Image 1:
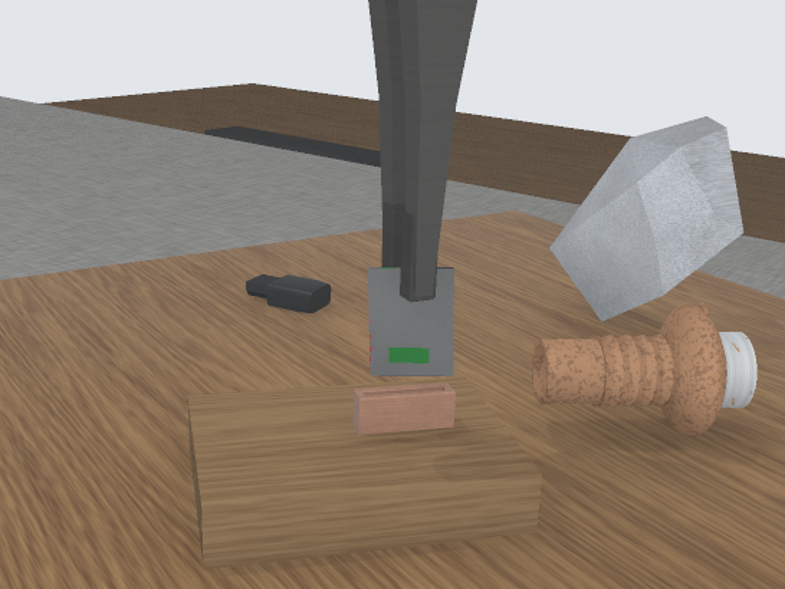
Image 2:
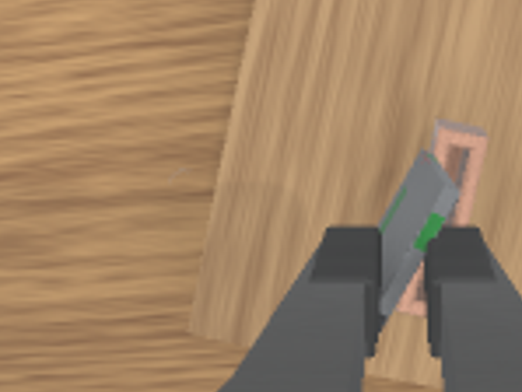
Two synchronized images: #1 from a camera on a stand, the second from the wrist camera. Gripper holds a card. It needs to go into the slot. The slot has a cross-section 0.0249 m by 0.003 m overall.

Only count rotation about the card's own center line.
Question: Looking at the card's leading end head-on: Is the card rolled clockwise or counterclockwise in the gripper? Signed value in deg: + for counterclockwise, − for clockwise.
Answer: +29

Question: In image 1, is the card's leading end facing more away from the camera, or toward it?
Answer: away

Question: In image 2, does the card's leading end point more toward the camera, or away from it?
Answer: away

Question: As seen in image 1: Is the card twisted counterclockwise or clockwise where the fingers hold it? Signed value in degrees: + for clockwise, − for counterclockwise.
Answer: +29
